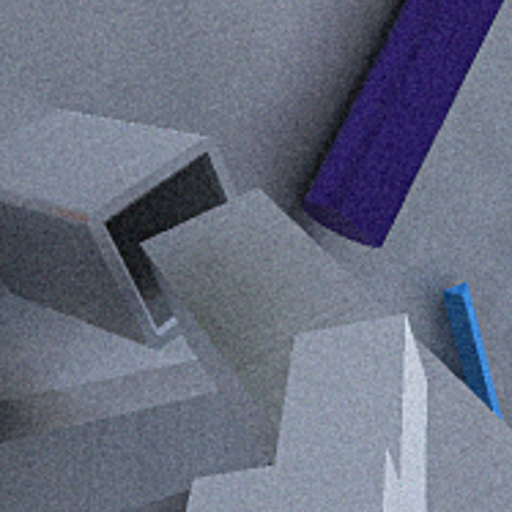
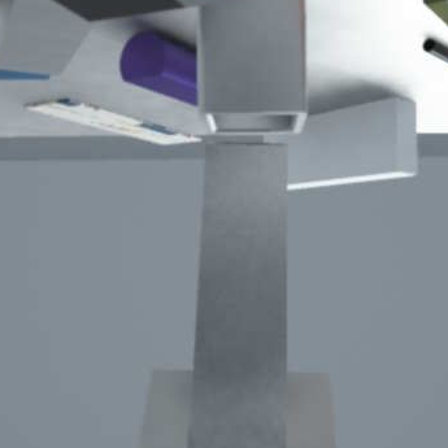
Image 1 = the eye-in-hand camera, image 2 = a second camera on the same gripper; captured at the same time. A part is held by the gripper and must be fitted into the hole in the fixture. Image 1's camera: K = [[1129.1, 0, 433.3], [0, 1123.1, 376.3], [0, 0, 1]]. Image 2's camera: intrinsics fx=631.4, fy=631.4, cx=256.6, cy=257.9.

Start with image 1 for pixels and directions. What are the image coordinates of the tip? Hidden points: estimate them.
(219, 265)
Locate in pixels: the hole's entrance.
(182, 244)
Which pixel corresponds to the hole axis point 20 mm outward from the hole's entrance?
(262, 267)
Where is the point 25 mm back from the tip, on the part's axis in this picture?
(278, 334)
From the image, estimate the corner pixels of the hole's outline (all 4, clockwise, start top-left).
(107, 224), (204, 157), (248, 261), (160, 330)
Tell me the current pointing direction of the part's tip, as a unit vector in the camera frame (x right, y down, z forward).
[-0.47, -0.47, 0.75]
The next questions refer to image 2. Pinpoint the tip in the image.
(247, 160)
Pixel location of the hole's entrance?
(252, 124)
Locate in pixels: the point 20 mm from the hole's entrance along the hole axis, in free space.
(253, 200)
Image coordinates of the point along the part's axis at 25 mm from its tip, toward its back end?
(244, 250)
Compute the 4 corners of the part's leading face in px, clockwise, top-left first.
(211, 142), (282, 143), (280, 177), (215, 176)
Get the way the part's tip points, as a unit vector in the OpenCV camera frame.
[0.02, -0.93, 0.36]
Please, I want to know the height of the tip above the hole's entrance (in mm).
9.6
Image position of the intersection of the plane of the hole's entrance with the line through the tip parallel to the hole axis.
(247, 123)
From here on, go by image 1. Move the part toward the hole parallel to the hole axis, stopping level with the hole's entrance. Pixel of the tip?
(183, 254)
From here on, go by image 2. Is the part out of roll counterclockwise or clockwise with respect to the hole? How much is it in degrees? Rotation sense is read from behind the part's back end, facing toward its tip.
0 degrees
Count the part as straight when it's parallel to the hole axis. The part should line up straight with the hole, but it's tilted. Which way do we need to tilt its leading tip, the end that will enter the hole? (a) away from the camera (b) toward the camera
b
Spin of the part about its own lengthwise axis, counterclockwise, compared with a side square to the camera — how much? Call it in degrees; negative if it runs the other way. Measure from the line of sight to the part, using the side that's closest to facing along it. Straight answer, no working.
2
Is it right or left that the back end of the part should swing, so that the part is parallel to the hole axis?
Right
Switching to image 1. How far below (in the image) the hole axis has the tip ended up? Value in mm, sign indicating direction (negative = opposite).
1.5
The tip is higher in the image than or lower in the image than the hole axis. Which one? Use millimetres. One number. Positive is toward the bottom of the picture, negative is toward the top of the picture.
1.5
